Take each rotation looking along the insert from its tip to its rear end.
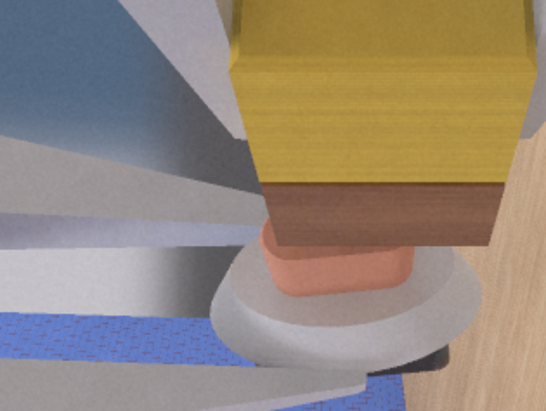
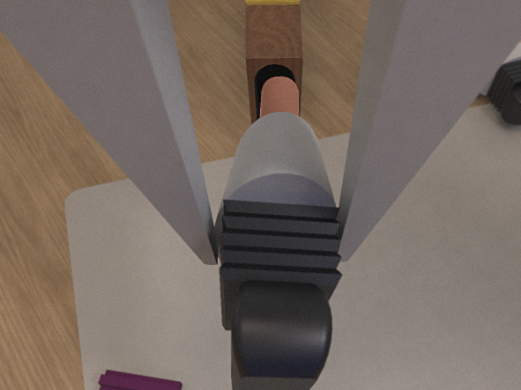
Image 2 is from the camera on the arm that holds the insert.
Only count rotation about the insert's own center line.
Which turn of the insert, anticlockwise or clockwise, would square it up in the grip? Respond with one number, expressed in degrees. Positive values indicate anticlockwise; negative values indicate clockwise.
-6
